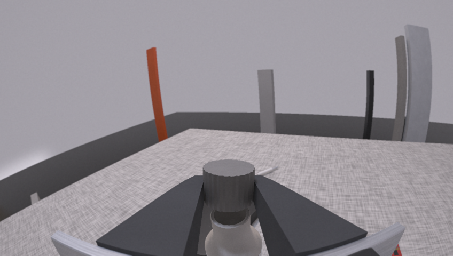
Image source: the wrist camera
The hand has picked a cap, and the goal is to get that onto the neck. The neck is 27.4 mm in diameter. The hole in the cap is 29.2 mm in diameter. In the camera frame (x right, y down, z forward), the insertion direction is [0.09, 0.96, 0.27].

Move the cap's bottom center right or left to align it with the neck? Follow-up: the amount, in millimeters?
0.0 mm
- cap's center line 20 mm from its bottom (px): (228, 172)
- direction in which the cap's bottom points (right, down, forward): [-0.01, 0.99, 0.11]
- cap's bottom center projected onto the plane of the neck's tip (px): (229, 208)
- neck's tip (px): (229, 213)
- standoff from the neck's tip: 8.2 mm
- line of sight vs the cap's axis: 61°
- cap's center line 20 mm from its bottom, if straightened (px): (225, 174)
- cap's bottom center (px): (228, 199)
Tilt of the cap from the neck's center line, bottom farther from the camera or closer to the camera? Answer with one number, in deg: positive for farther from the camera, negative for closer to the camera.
-9
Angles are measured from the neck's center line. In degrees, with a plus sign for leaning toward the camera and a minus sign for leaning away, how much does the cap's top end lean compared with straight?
-9°
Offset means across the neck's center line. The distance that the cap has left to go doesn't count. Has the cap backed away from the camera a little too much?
Yes
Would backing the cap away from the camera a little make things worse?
Yes
